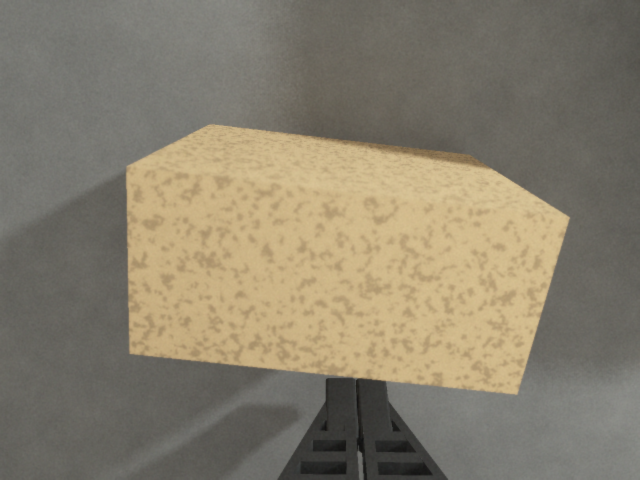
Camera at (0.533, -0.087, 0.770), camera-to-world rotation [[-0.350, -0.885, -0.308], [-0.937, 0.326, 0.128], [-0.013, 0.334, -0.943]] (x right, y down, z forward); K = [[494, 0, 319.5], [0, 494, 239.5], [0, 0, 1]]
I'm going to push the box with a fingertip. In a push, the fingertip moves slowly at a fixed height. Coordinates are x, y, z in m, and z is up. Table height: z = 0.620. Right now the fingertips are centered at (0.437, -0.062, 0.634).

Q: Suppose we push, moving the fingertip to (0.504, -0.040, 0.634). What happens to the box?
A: It slides, and turns clockwise by about 20° (seen from above).

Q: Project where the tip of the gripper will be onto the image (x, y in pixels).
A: (209, 224)
